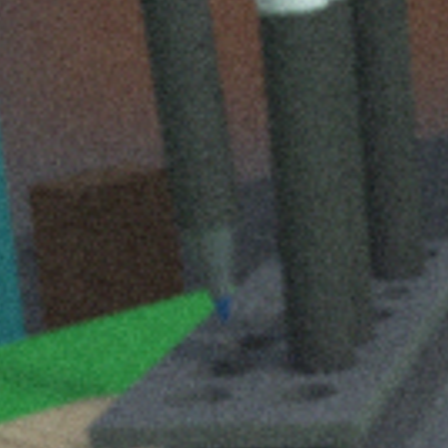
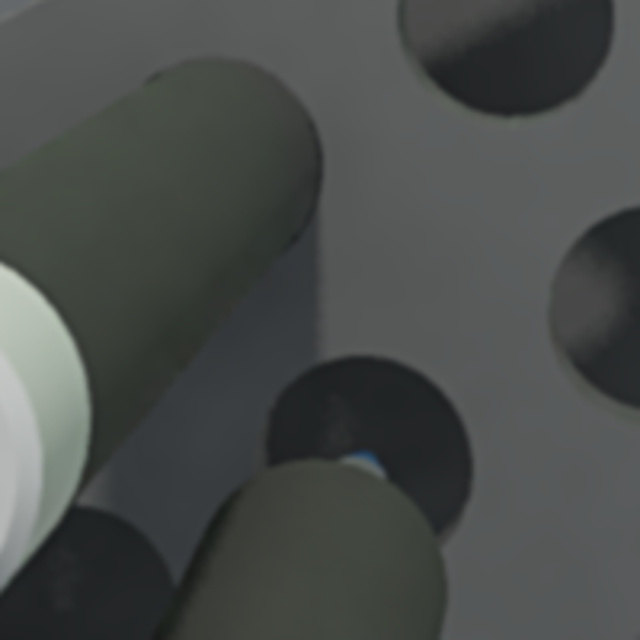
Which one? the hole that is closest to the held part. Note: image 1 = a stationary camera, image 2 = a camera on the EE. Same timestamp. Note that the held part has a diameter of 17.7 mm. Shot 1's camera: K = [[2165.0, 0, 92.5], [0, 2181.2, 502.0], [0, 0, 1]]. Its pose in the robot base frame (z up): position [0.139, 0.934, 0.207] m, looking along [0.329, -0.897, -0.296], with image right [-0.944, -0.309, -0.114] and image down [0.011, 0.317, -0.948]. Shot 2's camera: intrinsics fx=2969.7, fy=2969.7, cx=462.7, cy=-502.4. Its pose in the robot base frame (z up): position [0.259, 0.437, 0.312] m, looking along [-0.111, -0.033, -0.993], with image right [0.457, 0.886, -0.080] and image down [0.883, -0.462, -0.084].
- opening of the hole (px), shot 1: (223, 368)
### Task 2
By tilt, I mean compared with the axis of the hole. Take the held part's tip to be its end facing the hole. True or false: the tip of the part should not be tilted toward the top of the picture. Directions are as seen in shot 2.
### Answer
True
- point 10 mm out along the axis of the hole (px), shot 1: (220, 332)
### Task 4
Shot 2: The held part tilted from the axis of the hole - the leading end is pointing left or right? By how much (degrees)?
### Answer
0°
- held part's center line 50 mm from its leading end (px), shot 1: (195, 134)
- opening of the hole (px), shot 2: (363, 467)
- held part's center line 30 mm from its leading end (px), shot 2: (313, 606)
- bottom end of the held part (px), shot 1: (224, 321)
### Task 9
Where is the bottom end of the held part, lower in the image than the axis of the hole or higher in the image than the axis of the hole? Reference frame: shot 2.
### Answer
higher
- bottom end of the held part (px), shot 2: (364, 463)
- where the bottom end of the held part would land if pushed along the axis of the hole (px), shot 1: (229, 371)
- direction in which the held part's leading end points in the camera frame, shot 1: [0.17, 0.96, 0.23]
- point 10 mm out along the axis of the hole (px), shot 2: (349, 498)
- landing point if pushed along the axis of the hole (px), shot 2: (383, 423)
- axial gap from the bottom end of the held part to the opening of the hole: 1.4 cm
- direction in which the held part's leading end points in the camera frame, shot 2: [0.08, 0.00, 1.00]
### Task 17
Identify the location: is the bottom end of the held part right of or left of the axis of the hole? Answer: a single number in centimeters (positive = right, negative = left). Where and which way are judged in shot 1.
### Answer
+0.1
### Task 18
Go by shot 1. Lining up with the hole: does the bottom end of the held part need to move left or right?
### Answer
left
